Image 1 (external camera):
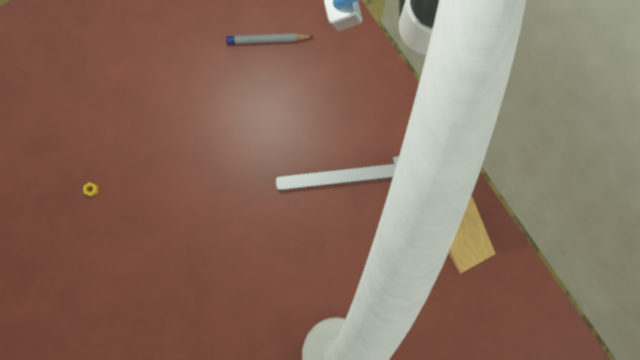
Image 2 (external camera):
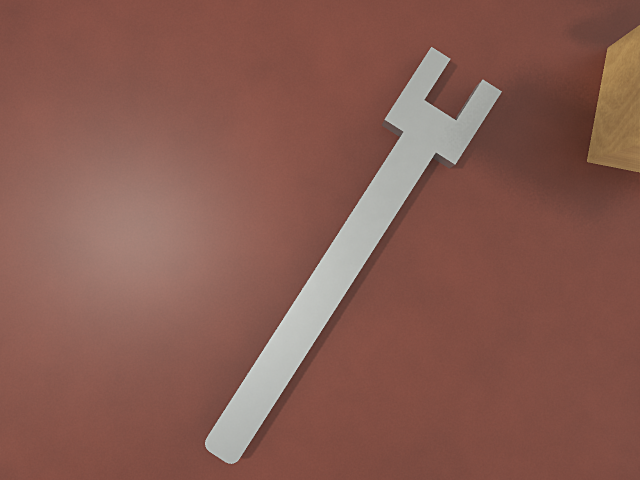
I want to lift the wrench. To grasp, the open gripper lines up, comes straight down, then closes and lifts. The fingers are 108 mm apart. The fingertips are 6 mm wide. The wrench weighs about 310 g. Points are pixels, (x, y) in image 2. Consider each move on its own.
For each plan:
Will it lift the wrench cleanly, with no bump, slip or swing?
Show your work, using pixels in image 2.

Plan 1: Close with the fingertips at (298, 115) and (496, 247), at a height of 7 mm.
Way in: clear.
The fingers overlap it by 3 mm from their tips.
Width at the pads: 16 mm
Once gripped, the pads press on it head-on.
Weight: about 310 g
Center of mass: (354, 242), 34 mm horizontally from the middle of where it's gripped
The pads can hold that.
Answer: Yes

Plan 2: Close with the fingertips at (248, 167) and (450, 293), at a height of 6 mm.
Way in: clear.
The fingers overlap it by 5 mm from their tips.
Width at the pads: 16 mm
Once gripped, the pads press on it head-on.
Weight: about 310 g
Center of mass: (354, 242), 4 mm horizontally from the middle of where it's gripped
The pads can hold that.
Answer: Yes

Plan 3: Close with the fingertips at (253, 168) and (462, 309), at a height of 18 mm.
Way in: clear.
Between the pads: nothing. They close 8 mm short of it.
Answer: No
